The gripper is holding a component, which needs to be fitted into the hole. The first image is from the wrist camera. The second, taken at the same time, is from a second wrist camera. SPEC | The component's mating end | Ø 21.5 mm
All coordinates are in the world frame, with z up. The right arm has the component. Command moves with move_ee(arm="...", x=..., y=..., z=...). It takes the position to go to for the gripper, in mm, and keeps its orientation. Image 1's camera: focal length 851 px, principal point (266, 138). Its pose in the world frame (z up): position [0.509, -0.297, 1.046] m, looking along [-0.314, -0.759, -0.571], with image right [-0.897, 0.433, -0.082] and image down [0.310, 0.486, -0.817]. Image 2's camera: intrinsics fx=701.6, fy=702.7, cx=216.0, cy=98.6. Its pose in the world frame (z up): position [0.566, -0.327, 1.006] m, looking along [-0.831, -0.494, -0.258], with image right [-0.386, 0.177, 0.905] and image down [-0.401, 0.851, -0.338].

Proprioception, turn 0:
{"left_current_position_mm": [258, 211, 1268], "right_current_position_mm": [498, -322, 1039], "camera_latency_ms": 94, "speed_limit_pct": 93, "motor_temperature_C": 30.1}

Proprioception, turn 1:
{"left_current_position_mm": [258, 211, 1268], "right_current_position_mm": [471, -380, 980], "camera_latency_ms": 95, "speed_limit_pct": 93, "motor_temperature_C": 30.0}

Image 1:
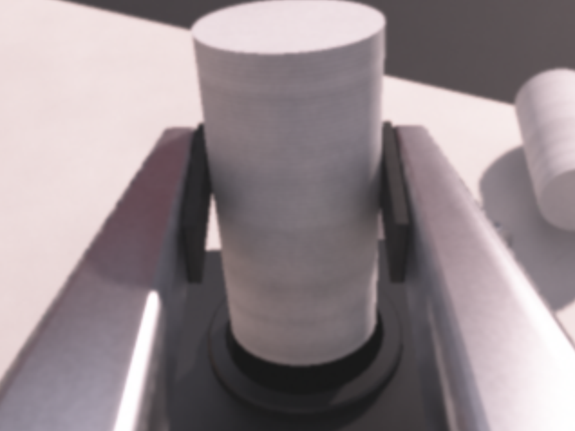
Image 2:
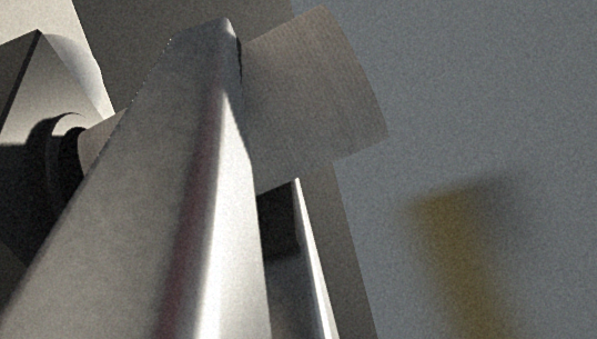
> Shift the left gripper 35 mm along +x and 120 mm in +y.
move_ee(arm="left", x=293, y=331, z=1268)
